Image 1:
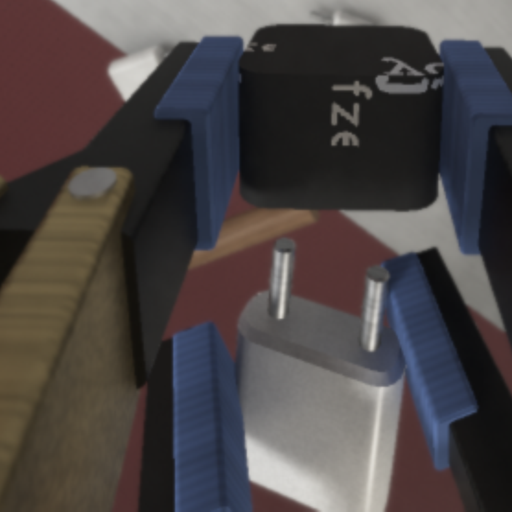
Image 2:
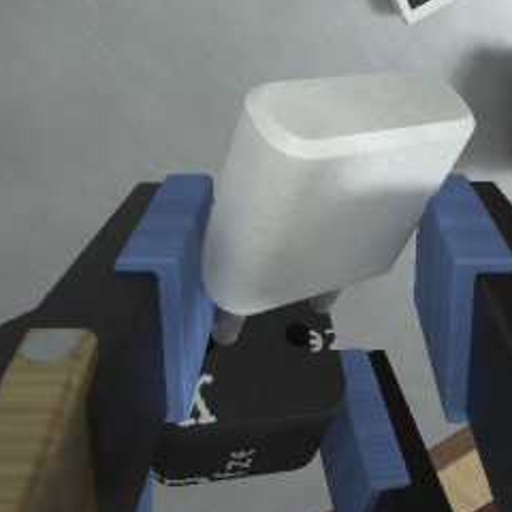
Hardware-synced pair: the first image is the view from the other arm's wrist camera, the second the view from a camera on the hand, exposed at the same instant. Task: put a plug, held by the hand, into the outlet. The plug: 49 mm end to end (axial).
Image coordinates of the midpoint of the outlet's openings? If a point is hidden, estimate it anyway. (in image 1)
(335, 163)
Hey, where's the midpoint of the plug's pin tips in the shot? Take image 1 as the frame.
(330, 257)
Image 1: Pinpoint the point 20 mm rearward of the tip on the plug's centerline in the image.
(320, 347)
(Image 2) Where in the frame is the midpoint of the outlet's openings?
(250, 338)
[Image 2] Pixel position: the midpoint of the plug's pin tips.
(273, 318)
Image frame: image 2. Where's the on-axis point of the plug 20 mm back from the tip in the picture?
(307, 244)
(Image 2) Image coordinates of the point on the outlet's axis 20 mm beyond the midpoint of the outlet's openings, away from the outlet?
(268, 275)
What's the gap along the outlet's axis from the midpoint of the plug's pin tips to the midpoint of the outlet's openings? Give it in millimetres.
16.1 mm
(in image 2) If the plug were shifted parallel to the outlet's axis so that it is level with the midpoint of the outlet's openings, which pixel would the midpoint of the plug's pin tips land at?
(258, 367)
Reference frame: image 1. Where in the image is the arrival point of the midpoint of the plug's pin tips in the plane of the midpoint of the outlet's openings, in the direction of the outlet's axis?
(331, 179)
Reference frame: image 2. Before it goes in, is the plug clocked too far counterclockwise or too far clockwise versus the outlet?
counterclockwise
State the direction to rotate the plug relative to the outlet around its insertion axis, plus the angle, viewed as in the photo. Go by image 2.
clockwise, 17°
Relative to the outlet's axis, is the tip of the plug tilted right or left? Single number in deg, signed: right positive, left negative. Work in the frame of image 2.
-4
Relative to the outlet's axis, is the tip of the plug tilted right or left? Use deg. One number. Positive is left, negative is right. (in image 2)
4
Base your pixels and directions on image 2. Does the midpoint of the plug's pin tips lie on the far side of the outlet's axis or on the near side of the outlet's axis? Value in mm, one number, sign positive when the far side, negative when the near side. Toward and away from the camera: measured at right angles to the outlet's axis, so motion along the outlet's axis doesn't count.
-5.2
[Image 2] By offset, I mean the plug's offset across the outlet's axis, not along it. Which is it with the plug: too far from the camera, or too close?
Too close to the camera, 5.2 mm.
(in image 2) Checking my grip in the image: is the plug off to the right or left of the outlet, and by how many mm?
Right, 3.0 mm
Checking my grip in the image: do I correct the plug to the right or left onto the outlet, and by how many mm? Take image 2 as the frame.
Left, 3.0 mm
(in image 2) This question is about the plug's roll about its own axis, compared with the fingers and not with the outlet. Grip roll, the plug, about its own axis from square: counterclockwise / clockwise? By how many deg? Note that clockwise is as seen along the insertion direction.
29 degrees counterclockwise
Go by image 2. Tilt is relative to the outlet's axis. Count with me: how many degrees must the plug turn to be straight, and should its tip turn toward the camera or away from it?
2 degrees, away from the camera.
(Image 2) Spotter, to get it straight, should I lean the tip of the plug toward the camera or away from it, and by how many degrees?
Away from the camera, 2°
